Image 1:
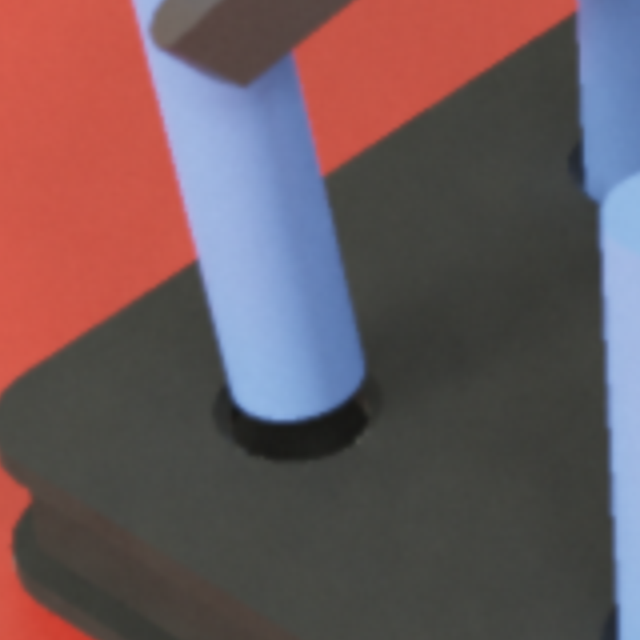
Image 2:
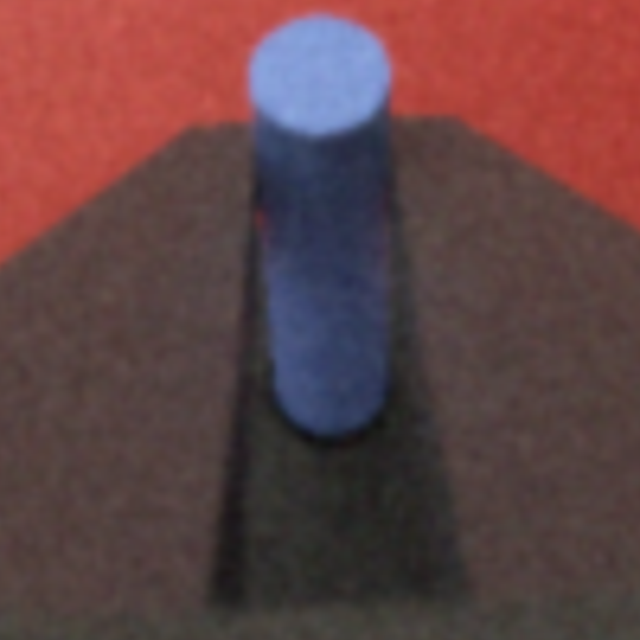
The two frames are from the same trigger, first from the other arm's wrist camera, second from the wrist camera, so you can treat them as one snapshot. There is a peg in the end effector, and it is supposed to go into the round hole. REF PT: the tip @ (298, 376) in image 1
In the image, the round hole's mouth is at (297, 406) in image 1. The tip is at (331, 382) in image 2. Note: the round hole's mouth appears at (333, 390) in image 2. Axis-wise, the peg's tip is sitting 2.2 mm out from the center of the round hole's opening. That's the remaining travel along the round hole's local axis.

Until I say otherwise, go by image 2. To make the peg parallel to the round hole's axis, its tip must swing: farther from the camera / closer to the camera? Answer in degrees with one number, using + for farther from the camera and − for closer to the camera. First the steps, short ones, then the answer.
If it were straight, the peg would be seen about 21° from end-on
It's seen about 26° from end-on
Its tail end leans 26 - 21 = 5° farther from the camera, so its tip points closer to the camera
So: +5
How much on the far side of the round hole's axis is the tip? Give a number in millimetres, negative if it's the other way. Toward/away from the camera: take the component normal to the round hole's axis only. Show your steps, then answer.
Image 2: tip at (331, 382), round hole at (333, 390)
Image 1: tip at (298, 376), round hole at (297, 406)
Let g be the gap along the axis, d the offset away from image 2's camera, and s the offset to the right in image 2
s ≈ 0.0 mm
In image 2 it looks 0.6 mm out along the axis: 0.35 g + 0.94 d = 0.6
In image 1 it looks 1.7 mm out along the axis: 0.77 g - 0.19 d + 0.61 s = 1.7
Solving: g = 2.2 mm, d = -0.2 mm
So: -0.2
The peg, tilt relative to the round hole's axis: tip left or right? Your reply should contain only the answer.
left
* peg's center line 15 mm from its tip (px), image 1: (247, 165)
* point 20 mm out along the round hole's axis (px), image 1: (267, 125)
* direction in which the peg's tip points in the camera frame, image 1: [0.11, 0.76, 0.64]
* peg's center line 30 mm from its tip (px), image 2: (322, 154)
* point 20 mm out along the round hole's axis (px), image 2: (313, 279)
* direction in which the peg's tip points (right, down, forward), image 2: [0.04, 0.66, 0.75]
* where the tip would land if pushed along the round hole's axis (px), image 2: (333, 393)
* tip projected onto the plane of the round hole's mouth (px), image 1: (301, 405)
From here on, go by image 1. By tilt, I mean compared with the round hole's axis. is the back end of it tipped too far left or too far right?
left
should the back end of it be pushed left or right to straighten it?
right
